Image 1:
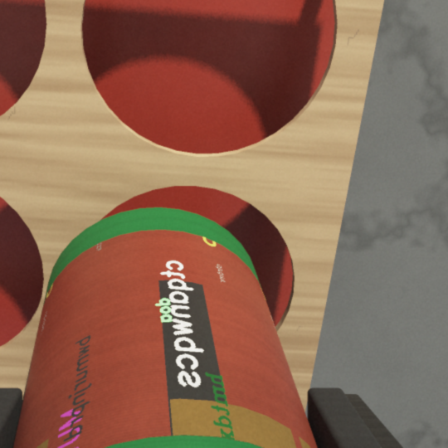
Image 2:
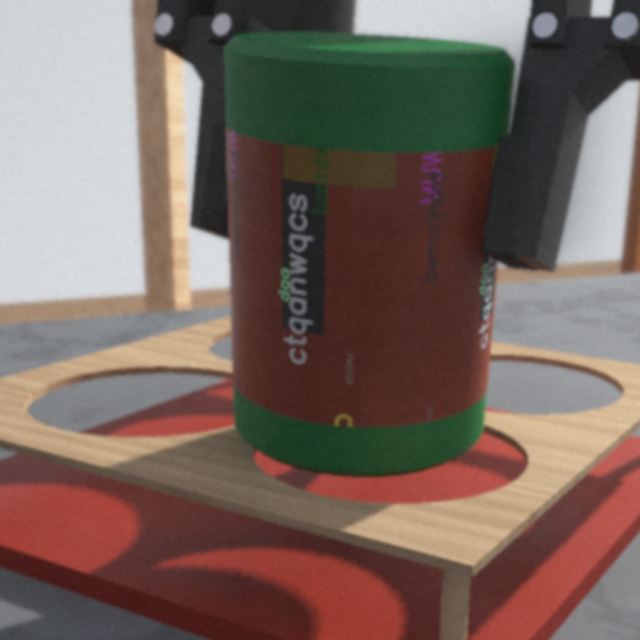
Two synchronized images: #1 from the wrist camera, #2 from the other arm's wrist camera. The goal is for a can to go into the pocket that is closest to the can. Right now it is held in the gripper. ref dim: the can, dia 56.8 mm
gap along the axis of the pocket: 4 mm
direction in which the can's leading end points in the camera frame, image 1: [-0.06, -0.38, 0.92]
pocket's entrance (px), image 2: (391, 450)
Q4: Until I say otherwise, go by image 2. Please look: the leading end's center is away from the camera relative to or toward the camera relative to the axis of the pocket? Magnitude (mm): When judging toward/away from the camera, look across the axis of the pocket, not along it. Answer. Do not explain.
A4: away, 4 mm
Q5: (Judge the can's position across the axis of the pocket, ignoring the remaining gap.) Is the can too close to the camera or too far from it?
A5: Too far
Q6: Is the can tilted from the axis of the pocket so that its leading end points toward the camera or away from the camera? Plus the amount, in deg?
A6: away, 6°
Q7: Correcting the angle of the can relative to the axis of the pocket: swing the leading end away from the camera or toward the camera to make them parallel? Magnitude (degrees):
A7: toward, 6°
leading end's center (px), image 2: (359, 425)
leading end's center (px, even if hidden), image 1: (153, 294)
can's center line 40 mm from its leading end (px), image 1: (161, 422)
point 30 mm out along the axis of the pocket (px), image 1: (190, 363)
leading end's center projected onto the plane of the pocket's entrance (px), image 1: (153, 285)
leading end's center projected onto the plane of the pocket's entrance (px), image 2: (359, 443)
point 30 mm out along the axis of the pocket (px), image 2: (395, 320)
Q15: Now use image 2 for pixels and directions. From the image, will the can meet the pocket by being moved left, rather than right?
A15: No
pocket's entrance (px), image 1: (184, 287)
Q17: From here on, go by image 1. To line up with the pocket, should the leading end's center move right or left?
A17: right
